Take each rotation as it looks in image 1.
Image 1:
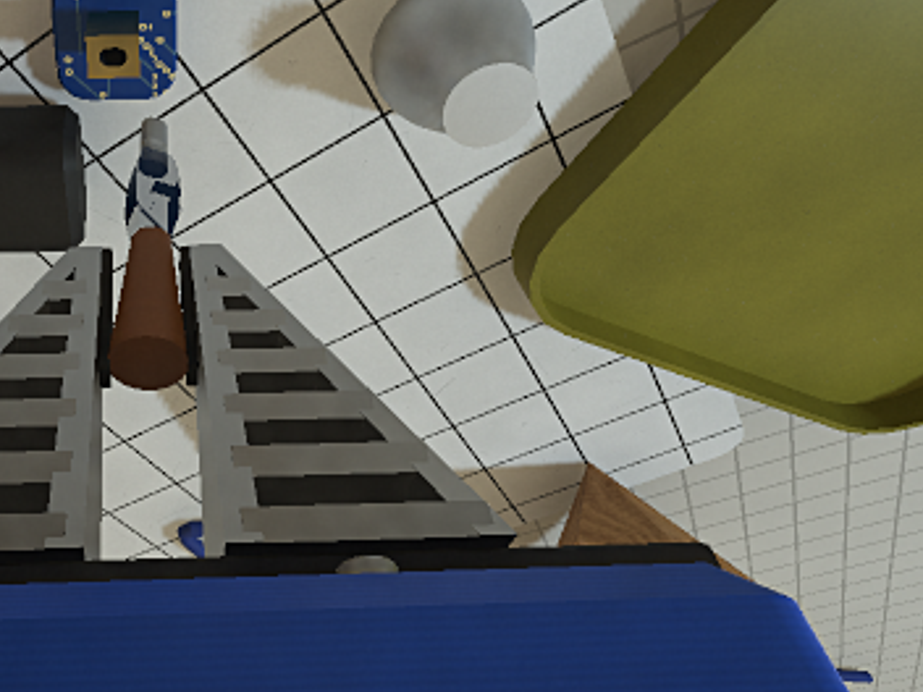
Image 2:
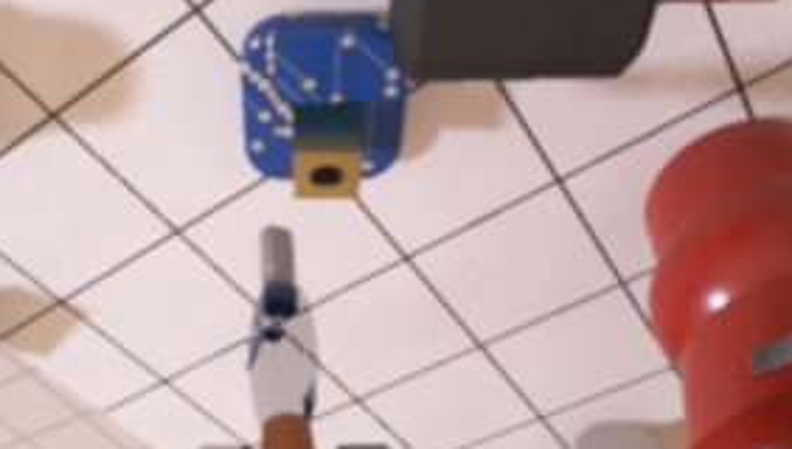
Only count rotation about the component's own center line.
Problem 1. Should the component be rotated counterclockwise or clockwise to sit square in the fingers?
counterclockwise
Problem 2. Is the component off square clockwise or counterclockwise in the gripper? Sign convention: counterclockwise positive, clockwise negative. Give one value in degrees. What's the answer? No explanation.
-20.0
